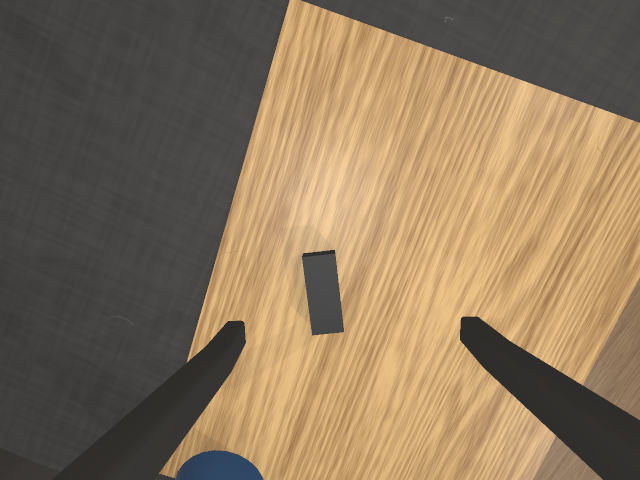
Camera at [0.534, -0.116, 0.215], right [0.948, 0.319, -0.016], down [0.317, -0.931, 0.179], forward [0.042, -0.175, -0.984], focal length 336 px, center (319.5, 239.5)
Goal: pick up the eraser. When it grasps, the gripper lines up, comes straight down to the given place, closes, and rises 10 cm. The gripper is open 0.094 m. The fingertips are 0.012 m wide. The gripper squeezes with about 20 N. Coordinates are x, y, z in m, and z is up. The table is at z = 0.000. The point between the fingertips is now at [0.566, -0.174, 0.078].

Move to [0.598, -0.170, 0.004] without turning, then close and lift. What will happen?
A finger hits the eraser on the way in.

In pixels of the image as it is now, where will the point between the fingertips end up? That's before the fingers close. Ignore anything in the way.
[391, 290]

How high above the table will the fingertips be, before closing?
0.004 m
